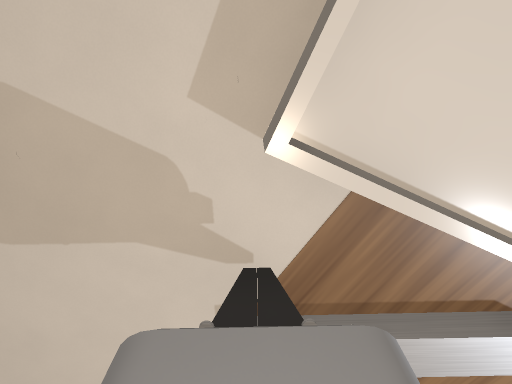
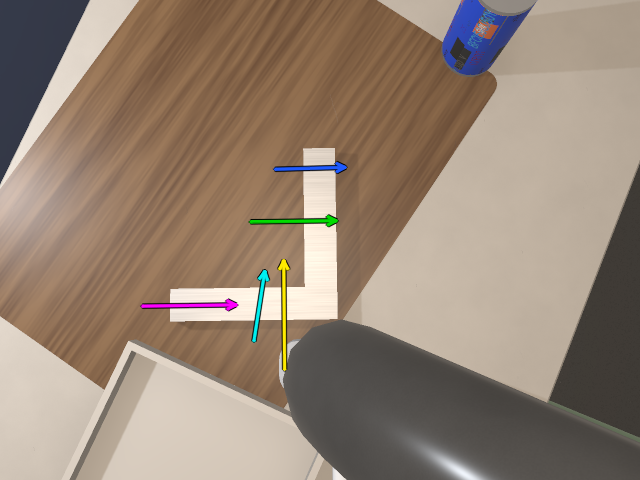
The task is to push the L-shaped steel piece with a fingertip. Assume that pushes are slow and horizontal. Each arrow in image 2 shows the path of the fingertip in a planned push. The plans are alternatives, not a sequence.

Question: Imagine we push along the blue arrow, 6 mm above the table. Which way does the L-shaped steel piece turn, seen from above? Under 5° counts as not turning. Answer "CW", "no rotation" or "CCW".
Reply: CW

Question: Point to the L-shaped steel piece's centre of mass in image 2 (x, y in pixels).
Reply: [284, 264]

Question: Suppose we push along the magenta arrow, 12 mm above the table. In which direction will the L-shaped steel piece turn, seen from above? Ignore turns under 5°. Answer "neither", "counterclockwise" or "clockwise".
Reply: counterclockwise
